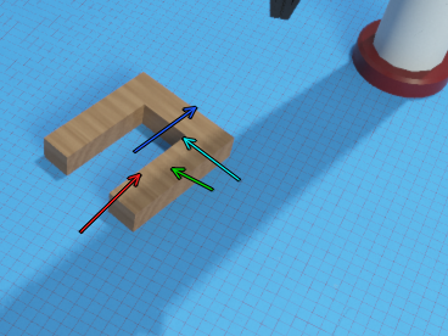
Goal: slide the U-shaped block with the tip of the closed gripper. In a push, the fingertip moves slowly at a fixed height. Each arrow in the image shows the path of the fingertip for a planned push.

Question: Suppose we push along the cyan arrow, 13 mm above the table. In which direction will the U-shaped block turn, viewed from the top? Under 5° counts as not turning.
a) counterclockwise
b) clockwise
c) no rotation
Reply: a

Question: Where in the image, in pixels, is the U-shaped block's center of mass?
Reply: (144, 142)

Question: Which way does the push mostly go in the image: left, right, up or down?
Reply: left

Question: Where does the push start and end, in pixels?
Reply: From (238, 179) to (184, 138)
